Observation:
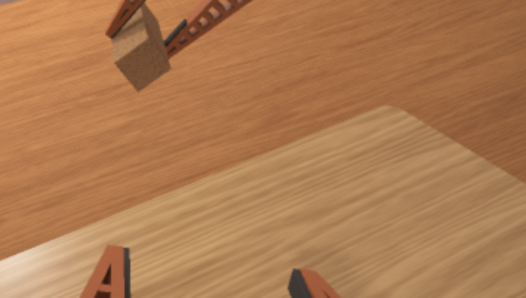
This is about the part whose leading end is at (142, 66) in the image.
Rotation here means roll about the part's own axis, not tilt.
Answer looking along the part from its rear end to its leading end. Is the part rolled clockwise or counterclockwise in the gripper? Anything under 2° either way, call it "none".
Counterclockwise
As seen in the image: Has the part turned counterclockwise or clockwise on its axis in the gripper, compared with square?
Clockwise
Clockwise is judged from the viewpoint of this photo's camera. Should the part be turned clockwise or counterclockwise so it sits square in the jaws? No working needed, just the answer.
Counterclockwise
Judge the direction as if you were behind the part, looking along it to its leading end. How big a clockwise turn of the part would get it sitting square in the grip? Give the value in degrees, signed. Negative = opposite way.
13
